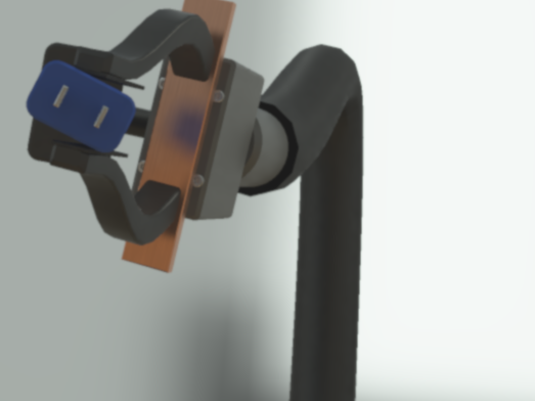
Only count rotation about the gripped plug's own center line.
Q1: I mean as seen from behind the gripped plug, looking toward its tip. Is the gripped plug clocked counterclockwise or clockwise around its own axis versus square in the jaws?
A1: counterclockwise
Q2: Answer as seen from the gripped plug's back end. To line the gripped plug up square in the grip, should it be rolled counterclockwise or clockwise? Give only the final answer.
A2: clockwise
